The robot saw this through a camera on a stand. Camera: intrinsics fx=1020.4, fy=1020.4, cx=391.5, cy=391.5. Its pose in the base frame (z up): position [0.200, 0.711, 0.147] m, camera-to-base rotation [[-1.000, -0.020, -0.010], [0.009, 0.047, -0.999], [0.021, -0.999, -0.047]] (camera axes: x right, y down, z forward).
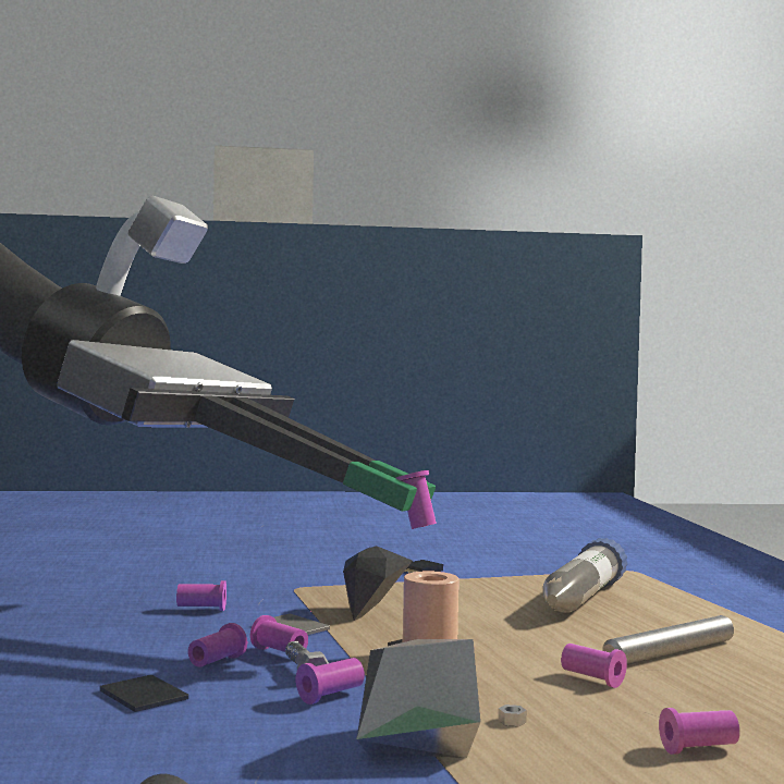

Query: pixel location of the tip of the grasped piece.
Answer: [423, 526]

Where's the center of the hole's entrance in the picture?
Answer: [431, 577]

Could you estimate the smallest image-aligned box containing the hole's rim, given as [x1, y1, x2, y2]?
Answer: [417, 574, 445, 580]

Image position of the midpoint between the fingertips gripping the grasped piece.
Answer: [419, 498]

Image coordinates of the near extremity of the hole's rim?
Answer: [431, 580]

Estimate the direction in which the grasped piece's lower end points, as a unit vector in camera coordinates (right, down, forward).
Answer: [0.23, 0.96, -0.15]

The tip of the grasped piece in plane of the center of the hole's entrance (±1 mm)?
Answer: No

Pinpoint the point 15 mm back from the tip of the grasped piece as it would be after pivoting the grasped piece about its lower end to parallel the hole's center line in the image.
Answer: [424, 494]

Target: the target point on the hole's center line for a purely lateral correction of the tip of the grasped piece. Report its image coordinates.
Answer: [432, 527]

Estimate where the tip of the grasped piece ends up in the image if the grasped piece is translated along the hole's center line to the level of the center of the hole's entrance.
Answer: [422, 576]

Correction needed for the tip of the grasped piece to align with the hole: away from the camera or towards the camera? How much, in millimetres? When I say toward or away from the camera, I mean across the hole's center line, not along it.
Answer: Unclear from this view: somewhere between 5.0 mm towards and 5.0 mm away. I'd look again from closer, or from another side.

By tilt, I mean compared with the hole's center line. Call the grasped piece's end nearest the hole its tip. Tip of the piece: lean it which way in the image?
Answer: Left

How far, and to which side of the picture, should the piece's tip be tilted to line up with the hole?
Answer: 15° to the left

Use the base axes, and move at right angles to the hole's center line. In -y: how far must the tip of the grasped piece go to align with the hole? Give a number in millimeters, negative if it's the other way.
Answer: -1.8

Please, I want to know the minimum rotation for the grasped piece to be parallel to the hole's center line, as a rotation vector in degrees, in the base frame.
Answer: [-11, -14, 0]

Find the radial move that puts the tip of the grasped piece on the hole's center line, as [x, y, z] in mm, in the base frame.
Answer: [-4.0, 1.8, 0.0]

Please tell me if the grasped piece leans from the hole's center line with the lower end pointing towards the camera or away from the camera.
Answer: Towards

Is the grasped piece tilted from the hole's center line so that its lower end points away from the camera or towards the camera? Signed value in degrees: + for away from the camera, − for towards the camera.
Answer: -11

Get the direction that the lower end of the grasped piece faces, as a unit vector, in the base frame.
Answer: [-0.24, 0.20, -0.95]
